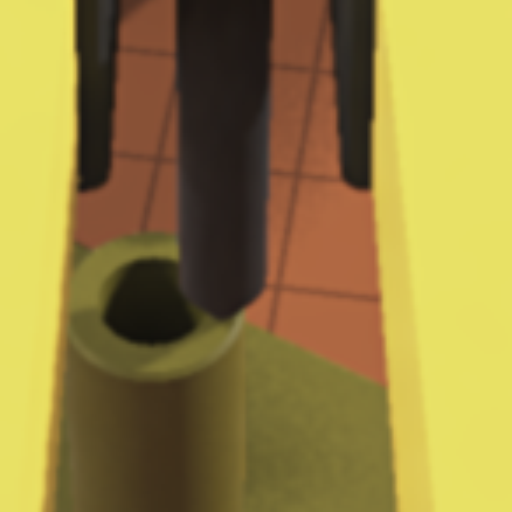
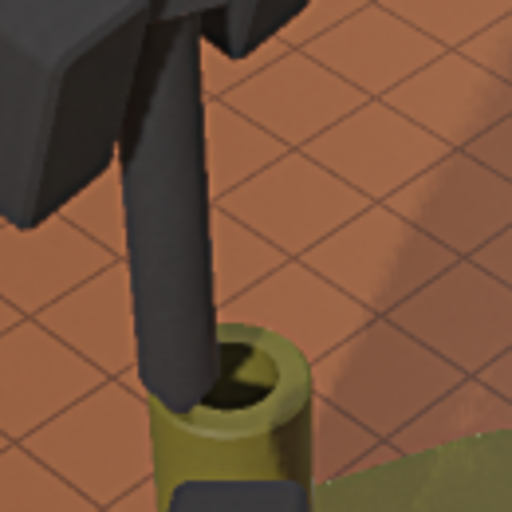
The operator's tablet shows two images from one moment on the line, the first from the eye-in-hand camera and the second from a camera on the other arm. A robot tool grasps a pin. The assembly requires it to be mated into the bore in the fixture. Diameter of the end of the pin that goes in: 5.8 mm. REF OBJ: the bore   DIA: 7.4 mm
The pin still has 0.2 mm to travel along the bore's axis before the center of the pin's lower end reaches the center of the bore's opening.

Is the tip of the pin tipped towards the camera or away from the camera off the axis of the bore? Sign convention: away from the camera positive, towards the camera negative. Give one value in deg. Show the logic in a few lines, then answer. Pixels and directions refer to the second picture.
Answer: If it were straight, the pin would be seen about 45° from end-on
It's seen about 45° from end-on
Its back end leans 45 - 45 = 0°
Final answer: 0

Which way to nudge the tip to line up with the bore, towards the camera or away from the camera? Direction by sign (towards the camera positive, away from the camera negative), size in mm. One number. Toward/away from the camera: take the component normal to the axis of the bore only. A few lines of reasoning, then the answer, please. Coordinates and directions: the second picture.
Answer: The second picture: tip at [181, 405], bore at [229, 375]
The first picture: tip at [222, 309], bore at [153, 301]
Let g be the gap along the axis, d the offset away from the second picture's camera, and s the offset to the right in the second picture
s ≈ -3.6 mm
In the second picture it looks -2.0 mm out along the axis: 0.72 g + 0.7 d + 0.01 s = -2.0
In the first picture it looks -0.7 mm out along the axis: 0.61 g - 0.49 d + 0.63 s = -0.7
Solving: g = 0.2 mm, d = -3.0 mm
Final answer: -3.0
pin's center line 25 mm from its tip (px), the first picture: [224, 57]
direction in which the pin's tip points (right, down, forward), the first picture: [-0.01, 0.73, 0.69]
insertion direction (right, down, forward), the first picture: [-0.01, 0.73, 0.69]
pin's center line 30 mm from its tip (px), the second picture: [157, 78]
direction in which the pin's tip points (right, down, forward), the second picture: [-0.04, 0.68, 0.73]
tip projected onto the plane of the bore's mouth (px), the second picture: [181, 406]
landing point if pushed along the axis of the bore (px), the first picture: [222, 310]

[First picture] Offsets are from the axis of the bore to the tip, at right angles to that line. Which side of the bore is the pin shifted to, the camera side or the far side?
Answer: The camera side, 0.9 mm.

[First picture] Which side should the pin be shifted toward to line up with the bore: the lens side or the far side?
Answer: the far side
